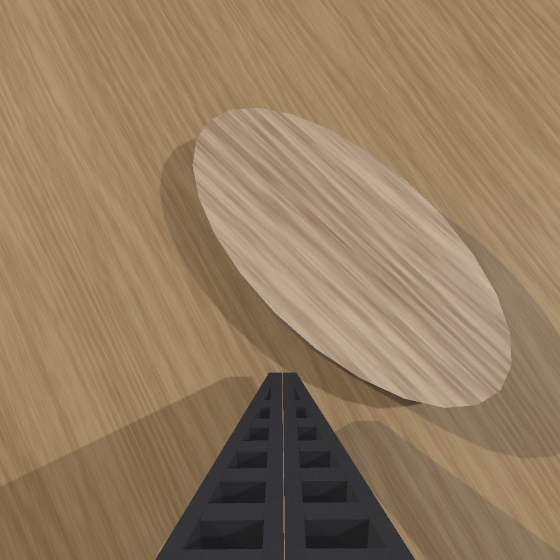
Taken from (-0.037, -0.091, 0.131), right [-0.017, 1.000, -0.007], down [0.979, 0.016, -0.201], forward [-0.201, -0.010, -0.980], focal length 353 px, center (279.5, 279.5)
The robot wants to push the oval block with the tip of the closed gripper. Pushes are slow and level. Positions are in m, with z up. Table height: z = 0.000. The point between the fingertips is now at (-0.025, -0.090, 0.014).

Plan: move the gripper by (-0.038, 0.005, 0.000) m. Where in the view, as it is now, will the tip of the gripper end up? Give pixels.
(298, 273)

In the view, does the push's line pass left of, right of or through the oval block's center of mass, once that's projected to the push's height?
Left of it

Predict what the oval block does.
It slides, and turns clockwise by about 15° (seen from above).

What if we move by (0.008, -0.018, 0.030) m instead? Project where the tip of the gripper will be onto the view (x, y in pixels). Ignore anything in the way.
(202, 435)
